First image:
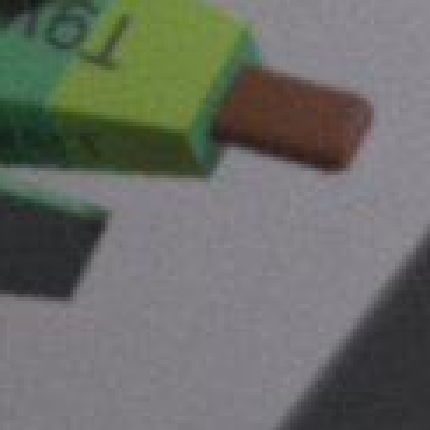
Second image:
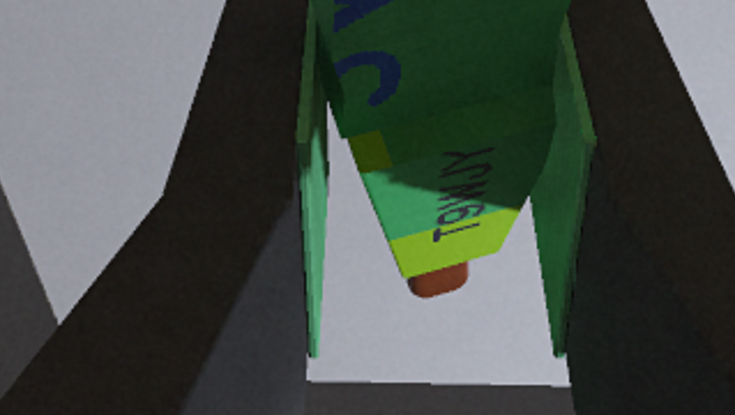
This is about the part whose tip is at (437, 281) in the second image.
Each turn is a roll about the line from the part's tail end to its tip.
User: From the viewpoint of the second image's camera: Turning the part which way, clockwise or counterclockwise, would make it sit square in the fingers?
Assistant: clockwise
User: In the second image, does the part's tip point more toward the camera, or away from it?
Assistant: away
